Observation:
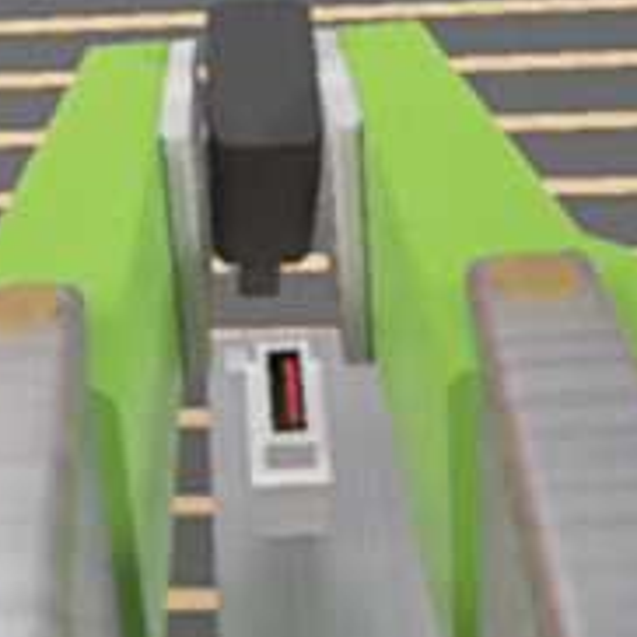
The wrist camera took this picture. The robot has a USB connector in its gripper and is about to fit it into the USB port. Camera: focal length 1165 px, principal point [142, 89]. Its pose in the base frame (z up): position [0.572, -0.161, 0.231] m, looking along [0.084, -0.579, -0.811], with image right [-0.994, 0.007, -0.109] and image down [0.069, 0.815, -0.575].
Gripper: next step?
Swing the USB connector's top 3 degrees left, pivoting on its bottom. Shift the USB connector 3.1 mm right. Then guide it straight in.
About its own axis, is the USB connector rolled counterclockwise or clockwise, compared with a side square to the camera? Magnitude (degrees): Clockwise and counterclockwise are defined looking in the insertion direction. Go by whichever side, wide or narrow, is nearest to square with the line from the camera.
6 degrees counterclockwise
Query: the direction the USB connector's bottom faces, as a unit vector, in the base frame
[0.05, 0.01, -1.00]
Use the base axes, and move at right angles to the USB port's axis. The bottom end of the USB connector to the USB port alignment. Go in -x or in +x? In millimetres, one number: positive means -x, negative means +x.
3.1
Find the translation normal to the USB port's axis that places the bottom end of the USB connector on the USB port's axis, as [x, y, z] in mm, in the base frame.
[-3.1, -0.3, 0.0]
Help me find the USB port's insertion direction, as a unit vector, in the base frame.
[0.00, 0.00, -1.00]
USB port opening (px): [286, 390]
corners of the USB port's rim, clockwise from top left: [265, 349], [300, 348], [308, 432], [271, 434]
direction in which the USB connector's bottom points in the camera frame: [0.06, 0.58, 0.81]
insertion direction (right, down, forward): [0.11, 0.57, 0.81]
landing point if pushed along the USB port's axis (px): [264, 393]
